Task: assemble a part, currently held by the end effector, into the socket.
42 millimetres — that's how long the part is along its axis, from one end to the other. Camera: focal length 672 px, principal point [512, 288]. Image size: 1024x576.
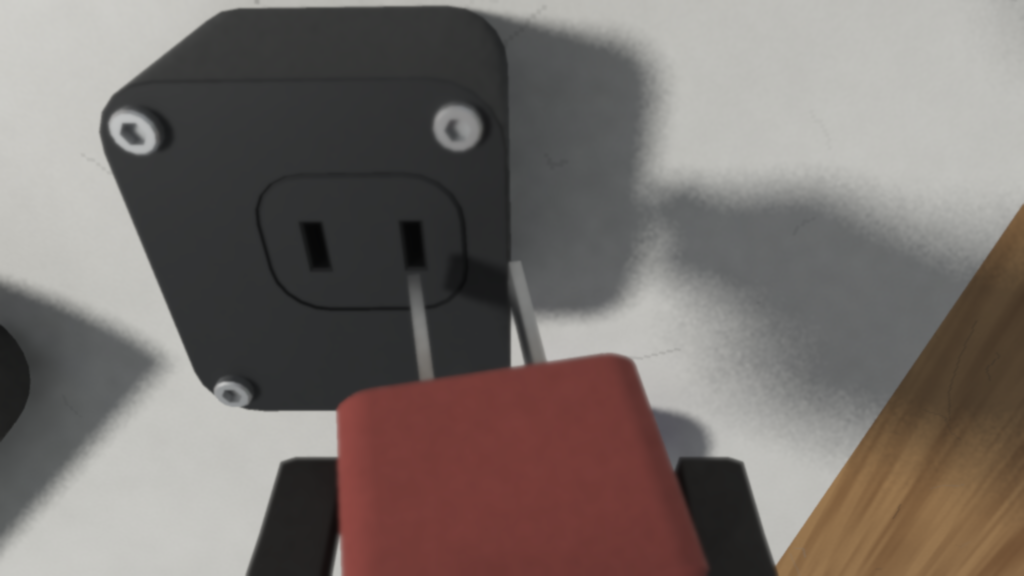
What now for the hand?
Swing the part's back end 14 degrees left and 11 degrees toward the camera, pivoting on its tip. Shift the part 13.4 mm left. Then push it straight in.

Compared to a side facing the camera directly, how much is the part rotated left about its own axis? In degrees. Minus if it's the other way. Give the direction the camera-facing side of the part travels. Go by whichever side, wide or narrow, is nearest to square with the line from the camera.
-5

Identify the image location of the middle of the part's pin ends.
[464, 281]

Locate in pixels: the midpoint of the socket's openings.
[364, 246]

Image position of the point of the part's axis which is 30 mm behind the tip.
[507, 508]

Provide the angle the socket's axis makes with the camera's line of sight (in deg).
36 degrees

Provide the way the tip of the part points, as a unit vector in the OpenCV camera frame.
[-0.19, -0.77, 0.61]

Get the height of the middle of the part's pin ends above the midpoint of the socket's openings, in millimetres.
3.7 mm

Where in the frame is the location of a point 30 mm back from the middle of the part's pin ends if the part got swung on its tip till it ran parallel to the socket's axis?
[446, 474]
